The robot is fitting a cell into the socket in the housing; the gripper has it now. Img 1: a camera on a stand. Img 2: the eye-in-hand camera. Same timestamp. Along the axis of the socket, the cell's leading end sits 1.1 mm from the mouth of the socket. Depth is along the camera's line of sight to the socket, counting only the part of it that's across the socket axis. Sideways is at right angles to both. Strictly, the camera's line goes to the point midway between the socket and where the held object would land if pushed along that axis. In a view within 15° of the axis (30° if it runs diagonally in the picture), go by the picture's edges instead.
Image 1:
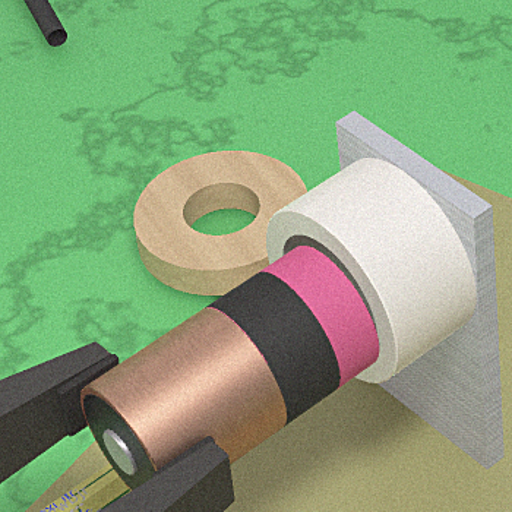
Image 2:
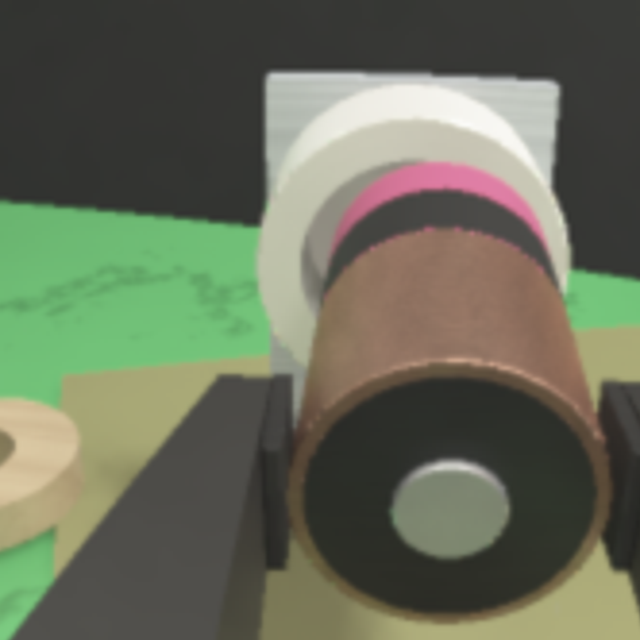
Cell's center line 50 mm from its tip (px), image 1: (162,422)
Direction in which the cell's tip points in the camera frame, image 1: [0.73, -0.46, 0.51]
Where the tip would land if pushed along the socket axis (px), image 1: (339,302)
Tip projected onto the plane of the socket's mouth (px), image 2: (438,262)
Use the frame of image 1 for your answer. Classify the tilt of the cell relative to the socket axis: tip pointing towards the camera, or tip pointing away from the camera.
Towards
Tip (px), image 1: (336,304)
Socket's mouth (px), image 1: (329,297)
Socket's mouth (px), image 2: (413,269)
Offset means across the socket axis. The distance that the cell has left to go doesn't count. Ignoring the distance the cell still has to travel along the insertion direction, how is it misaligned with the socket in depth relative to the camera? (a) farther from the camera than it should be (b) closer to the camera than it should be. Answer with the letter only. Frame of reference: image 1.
b
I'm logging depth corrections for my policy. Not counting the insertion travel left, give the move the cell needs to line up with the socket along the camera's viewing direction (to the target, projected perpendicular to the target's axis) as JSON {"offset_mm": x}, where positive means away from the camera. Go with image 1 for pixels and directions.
{"offset_mm": 3.4}
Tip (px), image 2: (439,265)
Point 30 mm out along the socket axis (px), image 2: (421,352)
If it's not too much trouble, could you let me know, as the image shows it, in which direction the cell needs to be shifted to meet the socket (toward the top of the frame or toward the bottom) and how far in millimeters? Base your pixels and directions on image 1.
Toward the top of the frame, 2.2 mm
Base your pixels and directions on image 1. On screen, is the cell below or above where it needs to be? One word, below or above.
below
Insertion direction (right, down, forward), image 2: [-0.06, -0.50, 0.86]
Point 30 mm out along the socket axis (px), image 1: (230,364)
